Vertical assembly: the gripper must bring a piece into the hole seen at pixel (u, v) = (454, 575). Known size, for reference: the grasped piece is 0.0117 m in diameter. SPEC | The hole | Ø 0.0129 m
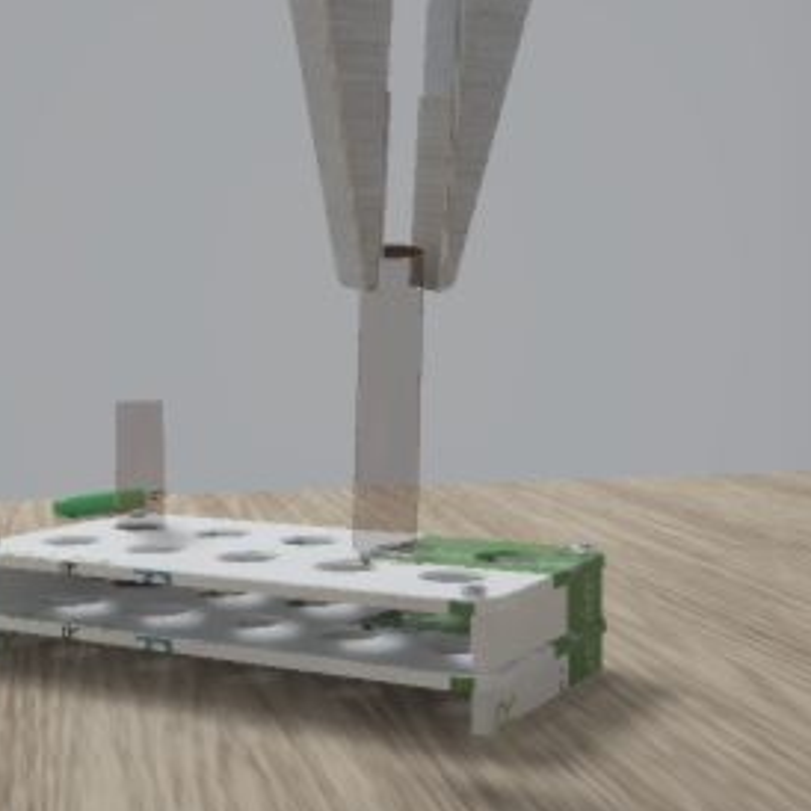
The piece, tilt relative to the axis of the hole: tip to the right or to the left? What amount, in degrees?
Left, 2°
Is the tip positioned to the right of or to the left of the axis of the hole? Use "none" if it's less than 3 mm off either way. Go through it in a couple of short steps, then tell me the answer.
Tip at (384, 553), hole at (454, 575)
Gap along the axis ≈ 9.0 mm
Pushed straight in, it lands at (385, 603)
Its miss has a component of 69.4 px to the left
Scale that way ≈ 5.32 px/mm
Offset = 69.4 / 5.32 = 13.0 mm
So: Left
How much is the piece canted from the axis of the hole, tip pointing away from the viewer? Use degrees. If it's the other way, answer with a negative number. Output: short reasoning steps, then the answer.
If it were straight, the piece would be seen about 81° from end-on
It's seen about 92° from end-on
Its tail end leans 92 - 81 = 11° away from the viewer, so its tip points toward the viewer
So: -11
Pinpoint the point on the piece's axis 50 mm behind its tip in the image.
(391, 280)
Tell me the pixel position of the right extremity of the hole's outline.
(487, 575)
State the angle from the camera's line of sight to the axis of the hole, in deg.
80°
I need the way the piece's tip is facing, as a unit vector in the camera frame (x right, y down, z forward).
[-0.03, 0.98, -0.20]
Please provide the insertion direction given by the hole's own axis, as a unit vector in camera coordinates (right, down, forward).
[0.01, 1.00, 0.00]
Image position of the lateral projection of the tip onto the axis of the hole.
(453, 530)
